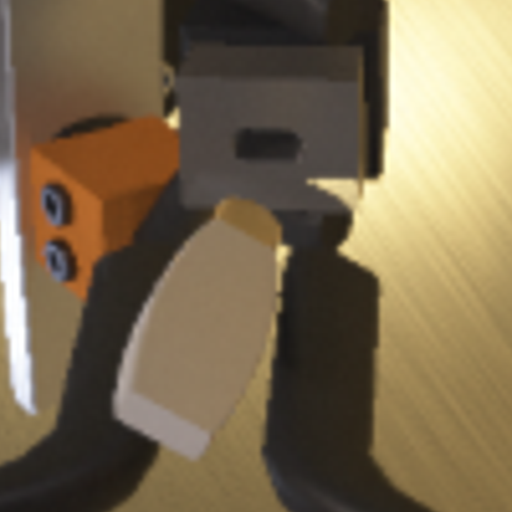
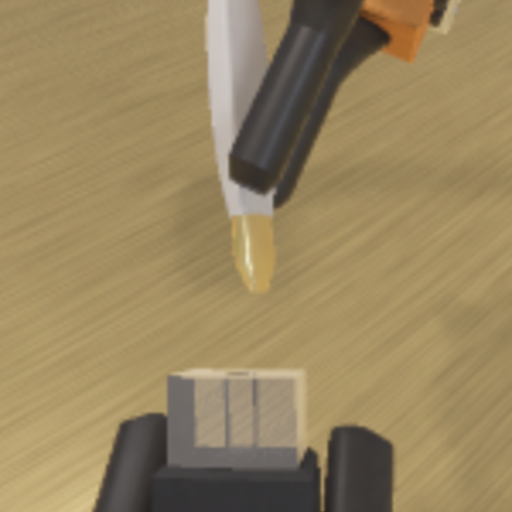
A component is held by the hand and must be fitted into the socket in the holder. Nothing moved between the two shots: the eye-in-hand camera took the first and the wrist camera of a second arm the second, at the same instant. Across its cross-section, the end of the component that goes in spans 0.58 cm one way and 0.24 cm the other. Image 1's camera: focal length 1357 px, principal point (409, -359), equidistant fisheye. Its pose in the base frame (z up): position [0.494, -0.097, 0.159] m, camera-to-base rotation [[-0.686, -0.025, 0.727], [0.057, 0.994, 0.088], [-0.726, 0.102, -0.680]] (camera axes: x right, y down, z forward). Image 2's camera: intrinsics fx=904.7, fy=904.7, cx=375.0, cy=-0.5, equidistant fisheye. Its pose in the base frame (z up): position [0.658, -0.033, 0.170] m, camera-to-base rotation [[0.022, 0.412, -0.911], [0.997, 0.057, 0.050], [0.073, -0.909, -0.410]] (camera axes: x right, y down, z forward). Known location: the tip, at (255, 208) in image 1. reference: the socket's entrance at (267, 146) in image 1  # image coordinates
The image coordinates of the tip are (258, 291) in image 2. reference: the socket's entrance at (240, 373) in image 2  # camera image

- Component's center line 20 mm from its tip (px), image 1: (216, 299)
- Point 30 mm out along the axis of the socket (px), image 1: (215, 300)
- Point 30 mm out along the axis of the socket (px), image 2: (240, 116)
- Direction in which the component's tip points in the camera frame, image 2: [0.12, 0.93, -0.35]
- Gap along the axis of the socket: 9.4 mm
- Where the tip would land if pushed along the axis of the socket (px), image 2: (259, 373)
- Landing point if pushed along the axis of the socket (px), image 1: (269, 166)
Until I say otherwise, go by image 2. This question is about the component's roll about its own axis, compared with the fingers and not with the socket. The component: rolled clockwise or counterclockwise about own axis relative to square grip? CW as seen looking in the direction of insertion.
Clockwise
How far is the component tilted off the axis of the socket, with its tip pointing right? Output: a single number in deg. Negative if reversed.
5
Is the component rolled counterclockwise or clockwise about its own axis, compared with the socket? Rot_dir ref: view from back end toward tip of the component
Clockwise
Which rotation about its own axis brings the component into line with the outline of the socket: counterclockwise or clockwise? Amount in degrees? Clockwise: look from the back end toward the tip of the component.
Counterclockwise, 30°
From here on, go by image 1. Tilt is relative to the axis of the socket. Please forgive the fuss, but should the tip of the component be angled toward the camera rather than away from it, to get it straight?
Yes
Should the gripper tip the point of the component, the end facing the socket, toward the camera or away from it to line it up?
Toward the camera
